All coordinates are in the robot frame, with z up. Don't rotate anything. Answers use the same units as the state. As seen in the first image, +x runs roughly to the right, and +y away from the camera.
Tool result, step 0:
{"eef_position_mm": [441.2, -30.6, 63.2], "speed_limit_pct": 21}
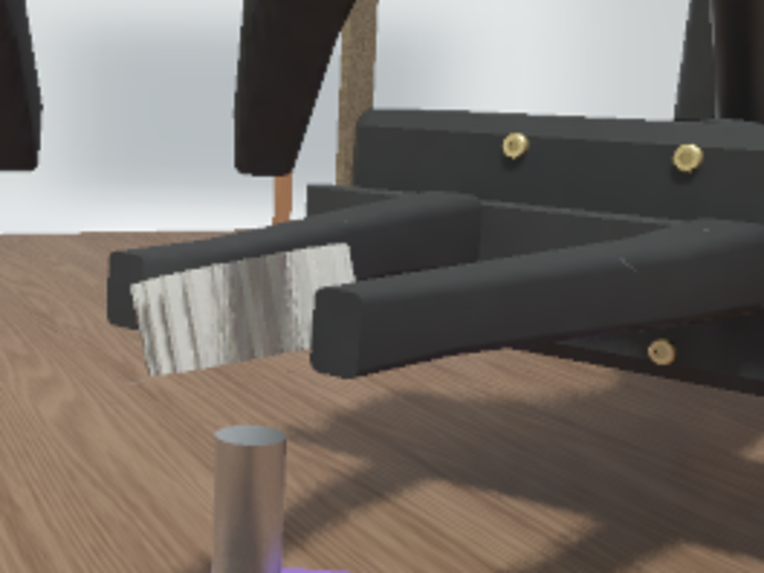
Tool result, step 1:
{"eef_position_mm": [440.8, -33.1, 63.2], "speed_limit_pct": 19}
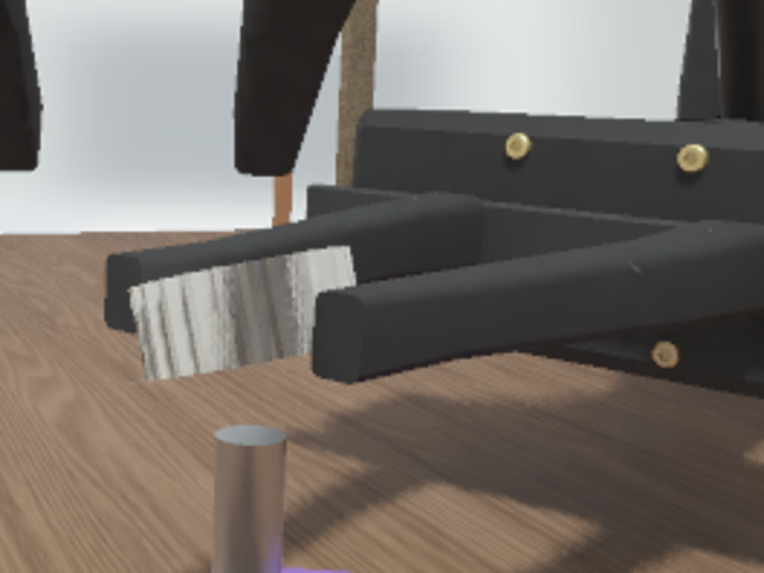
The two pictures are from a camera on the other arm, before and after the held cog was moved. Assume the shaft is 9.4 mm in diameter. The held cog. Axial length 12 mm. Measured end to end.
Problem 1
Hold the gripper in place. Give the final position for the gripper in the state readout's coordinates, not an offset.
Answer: [440.8, -33.1, 63.2]
